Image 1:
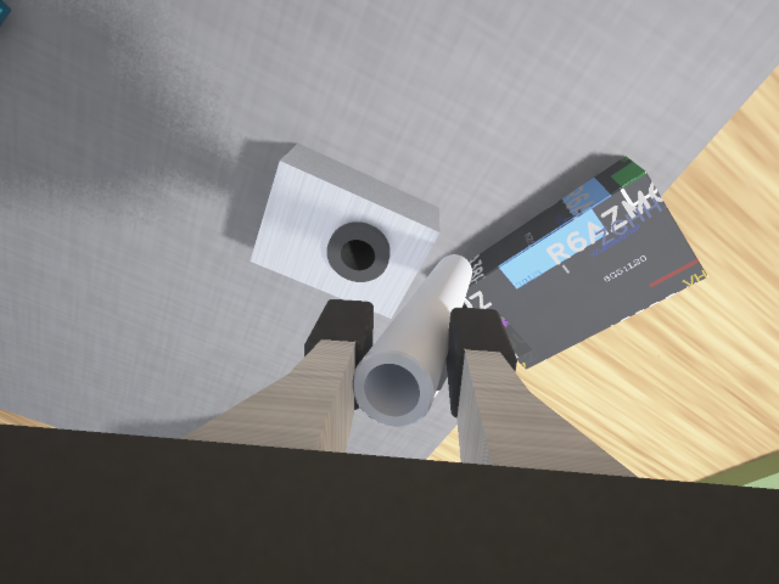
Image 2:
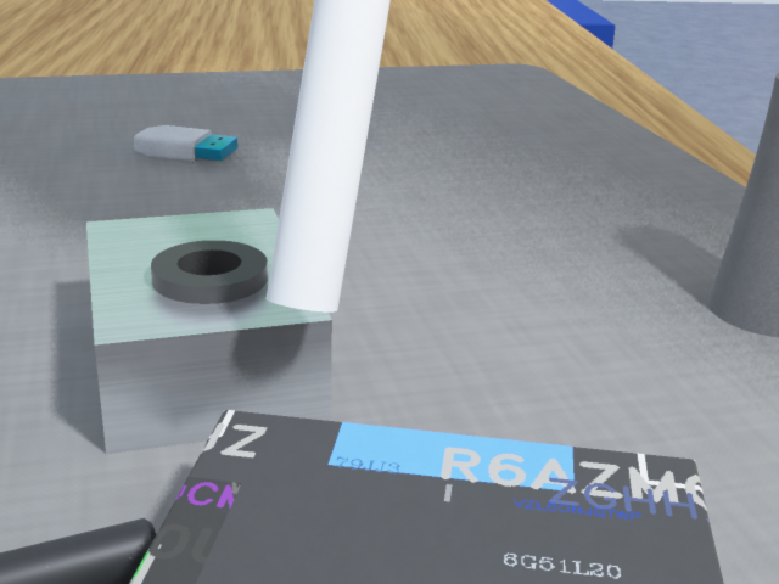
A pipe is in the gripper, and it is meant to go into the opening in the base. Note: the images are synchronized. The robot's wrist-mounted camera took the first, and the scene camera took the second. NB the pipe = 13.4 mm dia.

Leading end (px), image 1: (454, 272)
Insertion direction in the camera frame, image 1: [0.09, -0.54, 0.83]
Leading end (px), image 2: (301, 304)

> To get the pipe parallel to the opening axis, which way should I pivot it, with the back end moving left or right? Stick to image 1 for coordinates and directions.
Right

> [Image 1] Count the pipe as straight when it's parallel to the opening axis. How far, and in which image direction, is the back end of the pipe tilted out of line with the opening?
11° to the left
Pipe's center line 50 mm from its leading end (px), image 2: (346, 33)
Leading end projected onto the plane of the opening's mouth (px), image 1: (453, 265)
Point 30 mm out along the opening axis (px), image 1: (344, 298)
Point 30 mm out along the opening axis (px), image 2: (202, 126)
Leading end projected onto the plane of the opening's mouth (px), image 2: (301, 330)
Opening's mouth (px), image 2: (209, 262)
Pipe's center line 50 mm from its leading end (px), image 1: (435, 307)

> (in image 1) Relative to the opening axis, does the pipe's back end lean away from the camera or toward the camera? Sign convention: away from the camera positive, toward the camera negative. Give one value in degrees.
-18

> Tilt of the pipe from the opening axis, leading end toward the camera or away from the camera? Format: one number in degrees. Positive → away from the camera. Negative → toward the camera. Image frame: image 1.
18
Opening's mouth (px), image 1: (357, 255)

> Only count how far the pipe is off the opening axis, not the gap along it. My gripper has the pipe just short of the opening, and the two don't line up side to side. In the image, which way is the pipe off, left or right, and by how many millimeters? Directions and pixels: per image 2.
Right, 18 mm
